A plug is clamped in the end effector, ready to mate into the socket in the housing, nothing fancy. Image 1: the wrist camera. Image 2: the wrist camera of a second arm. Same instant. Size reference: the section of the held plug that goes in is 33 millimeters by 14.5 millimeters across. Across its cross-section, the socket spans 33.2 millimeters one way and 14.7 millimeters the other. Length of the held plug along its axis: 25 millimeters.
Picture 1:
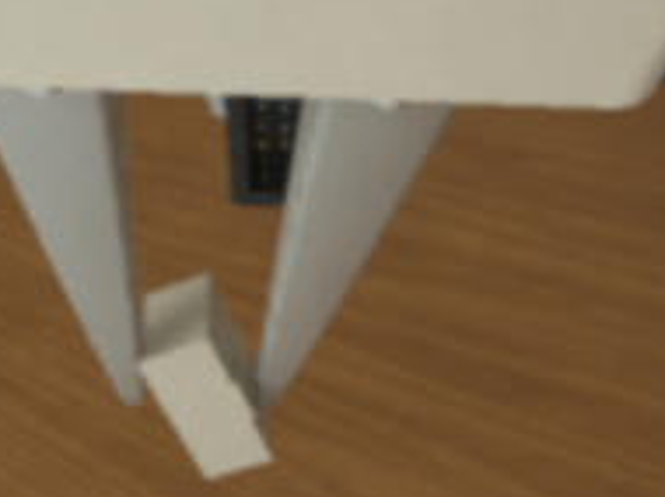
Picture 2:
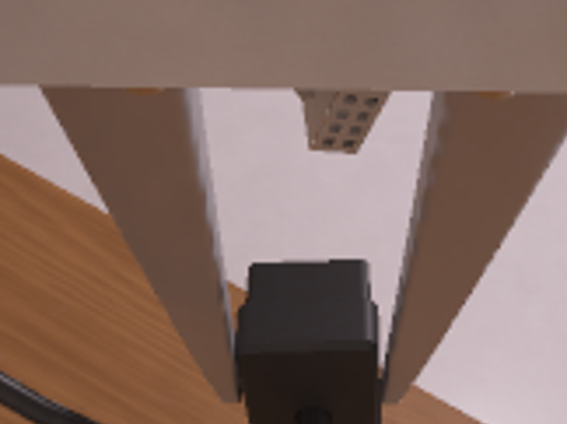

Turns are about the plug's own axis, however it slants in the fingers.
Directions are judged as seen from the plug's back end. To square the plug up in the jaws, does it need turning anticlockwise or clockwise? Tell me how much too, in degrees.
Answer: Clockwise, 25 degrees
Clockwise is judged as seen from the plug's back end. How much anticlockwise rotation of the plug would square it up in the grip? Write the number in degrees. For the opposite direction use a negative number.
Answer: -25
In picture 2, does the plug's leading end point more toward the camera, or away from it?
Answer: Toward
